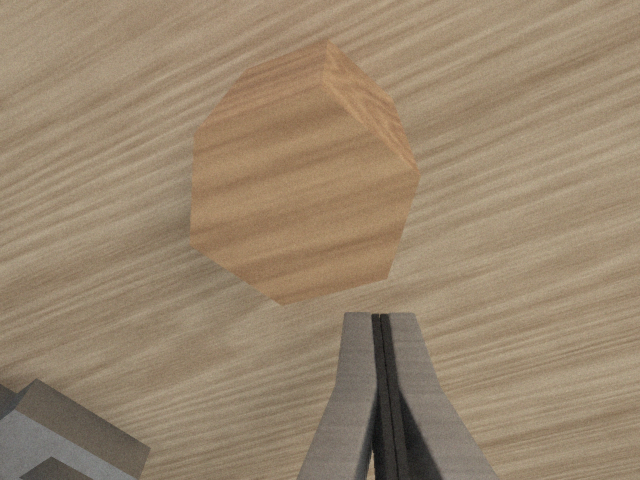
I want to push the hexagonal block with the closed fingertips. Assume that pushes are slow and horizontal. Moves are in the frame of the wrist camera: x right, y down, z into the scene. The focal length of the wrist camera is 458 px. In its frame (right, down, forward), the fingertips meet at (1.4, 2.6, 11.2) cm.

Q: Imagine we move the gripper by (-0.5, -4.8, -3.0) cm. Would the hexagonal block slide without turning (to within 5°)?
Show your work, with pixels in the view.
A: The push goes from (377, 346) to (371, 119).
In the view, it goes mostly up.
The center of mass is at (306, 160). Projected to the push's height, it's at (306, 165).
The push's line passes right of the center of mass.
Pushing up, right of the center of mass, turns it counterclockwise.
Answer: No

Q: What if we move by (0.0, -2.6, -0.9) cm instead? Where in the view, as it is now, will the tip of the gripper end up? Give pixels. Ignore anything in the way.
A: (382, 240)

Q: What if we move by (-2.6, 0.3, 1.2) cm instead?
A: (277, 346)
